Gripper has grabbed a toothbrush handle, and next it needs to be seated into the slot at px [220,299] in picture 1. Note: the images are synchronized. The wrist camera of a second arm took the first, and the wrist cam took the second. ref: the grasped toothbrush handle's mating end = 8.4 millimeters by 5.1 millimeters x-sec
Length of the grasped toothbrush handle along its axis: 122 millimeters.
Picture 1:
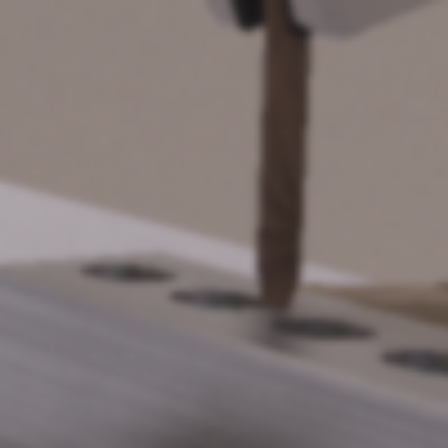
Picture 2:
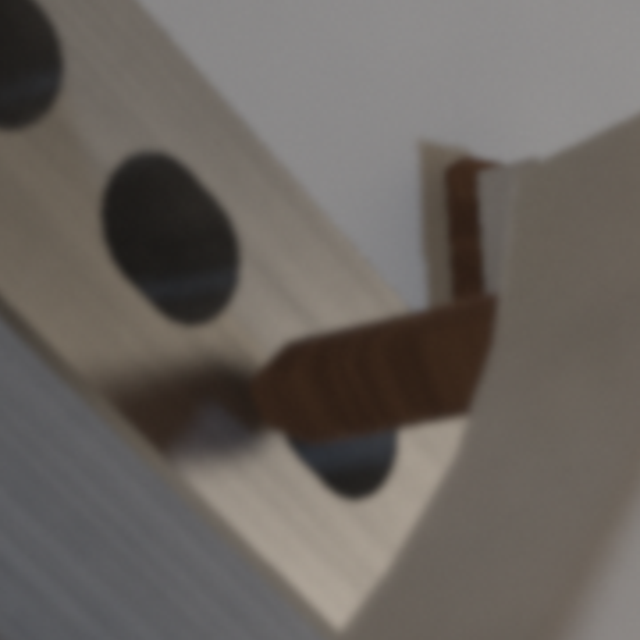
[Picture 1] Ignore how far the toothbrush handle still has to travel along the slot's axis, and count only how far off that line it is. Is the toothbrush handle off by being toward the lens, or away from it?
Toward the lens, 3.3 mm.
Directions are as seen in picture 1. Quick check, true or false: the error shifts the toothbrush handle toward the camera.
True
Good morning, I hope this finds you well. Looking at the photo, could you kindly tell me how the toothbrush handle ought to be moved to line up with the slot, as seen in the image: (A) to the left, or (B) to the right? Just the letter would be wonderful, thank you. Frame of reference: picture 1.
A
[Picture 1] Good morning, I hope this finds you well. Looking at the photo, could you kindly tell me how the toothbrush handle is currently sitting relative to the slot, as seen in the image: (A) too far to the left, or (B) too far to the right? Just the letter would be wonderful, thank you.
B
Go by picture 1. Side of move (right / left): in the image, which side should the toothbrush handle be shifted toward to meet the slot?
Left
